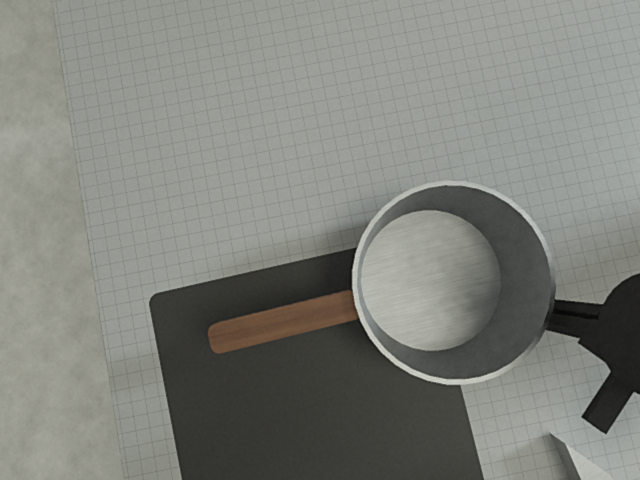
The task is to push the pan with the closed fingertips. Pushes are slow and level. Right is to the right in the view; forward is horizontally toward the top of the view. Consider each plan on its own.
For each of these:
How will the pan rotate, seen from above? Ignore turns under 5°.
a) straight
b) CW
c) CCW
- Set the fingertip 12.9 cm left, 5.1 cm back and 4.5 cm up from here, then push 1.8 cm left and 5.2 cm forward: b
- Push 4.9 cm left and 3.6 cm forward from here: c
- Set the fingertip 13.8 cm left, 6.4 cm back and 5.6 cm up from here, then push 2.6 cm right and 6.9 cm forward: a
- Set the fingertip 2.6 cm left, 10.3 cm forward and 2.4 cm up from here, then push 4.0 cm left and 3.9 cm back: a
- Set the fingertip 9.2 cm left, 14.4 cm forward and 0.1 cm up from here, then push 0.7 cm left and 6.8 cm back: a
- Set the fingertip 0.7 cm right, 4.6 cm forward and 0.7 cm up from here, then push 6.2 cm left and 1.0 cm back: a
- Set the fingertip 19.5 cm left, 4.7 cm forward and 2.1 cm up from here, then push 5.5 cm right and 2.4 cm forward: b
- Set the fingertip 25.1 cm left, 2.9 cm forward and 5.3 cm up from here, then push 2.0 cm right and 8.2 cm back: c
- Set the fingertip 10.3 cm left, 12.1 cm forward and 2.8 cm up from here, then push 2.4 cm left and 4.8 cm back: c
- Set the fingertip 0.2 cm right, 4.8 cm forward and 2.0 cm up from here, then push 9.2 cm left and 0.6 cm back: c
